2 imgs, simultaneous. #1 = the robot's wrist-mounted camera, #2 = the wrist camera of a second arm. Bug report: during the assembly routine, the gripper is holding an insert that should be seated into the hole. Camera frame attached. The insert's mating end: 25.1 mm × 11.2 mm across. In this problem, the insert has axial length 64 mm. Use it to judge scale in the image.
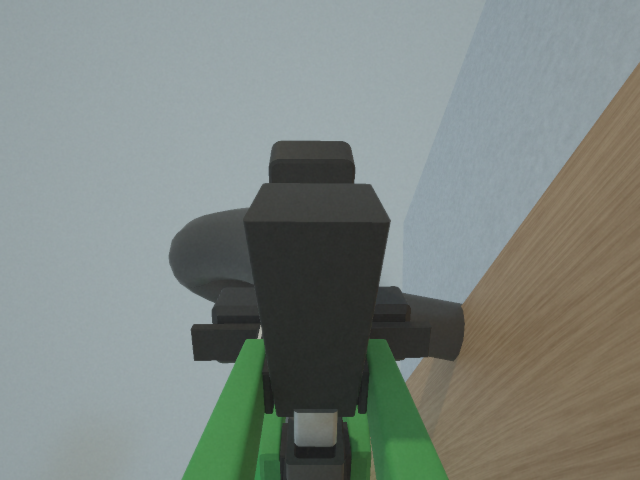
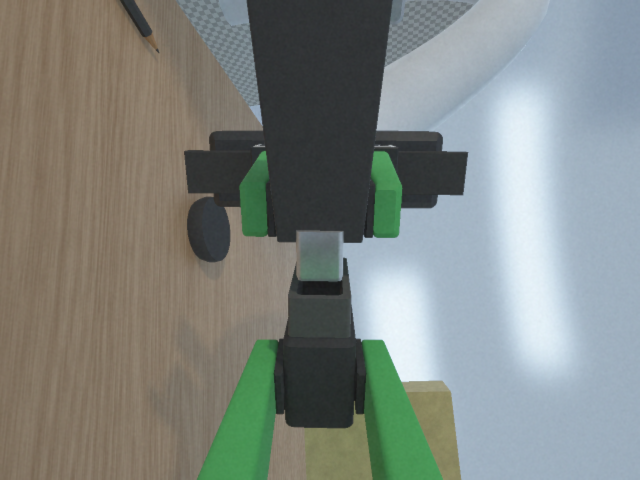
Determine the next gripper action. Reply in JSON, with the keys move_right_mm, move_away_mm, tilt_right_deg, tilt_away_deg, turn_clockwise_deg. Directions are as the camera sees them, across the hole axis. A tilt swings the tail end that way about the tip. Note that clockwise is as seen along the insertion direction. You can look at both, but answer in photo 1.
{"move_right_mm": 0.0, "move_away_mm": 0.0, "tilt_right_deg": 0, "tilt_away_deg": 0, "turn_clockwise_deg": 0}
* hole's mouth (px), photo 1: (315, 419)
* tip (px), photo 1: (315, 410)
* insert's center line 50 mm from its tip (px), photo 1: (316, 255)
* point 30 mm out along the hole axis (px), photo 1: (315, 335)
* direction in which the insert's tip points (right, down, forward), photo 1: [-0.01, 0.93, 0.38]
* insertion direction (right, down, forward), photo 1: [-0.01, 0.93, 0.38]
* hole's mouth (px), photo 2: (320, 275)
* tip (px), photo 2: (320, 263)
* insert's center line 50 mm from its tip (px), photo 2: (320, 63)
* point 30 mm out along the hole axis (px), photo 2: (321, 164)
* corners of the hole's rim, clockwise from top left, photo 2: (303, 259), (340, 259), (343, 295), (296, 294)
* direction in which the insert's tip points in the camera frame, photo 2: [0.00, 0.96, 0.29]
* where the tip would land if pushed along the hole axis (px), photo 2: (320, 275)
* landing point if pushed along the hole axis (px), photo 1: (315, 419)
